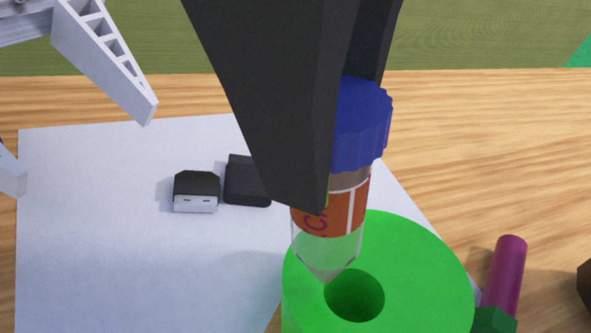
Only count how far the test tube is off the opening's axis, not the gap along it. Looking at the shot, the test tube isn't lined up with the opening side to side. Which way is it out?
Left

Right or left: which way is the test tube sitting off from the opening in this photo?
left

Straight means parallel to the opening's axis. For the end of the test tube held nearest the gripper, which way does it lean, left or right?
left

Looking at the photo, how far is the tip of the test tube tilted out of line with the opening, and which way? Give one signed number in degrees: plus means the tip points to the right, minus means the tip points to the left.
3°

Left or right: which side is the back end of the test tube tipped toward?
Left

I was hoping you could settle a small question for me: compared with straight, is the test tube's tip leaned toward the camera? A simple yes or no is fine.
No

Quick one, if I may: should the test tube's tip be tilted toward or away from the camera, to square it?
Toward
